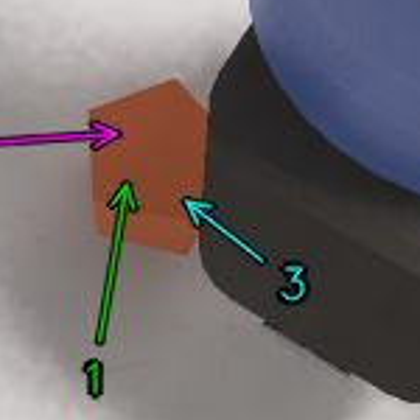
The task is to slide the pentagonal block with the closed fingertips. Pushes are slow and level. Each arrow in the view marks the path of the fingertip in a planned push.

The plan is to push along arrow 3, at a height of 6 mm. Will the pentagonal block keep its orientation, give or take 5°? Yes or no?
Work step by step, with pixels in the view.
The push goes from (262, 260) to (187, 201).
In the view, it goes mostly left.
The center of mass is at (156, 168). Projected to the push's height, it's at (156, 177).
The push's line passes through the center of mass.
Pushing left, through the center of mass, slides it with almost no turn.
Answer: Yes
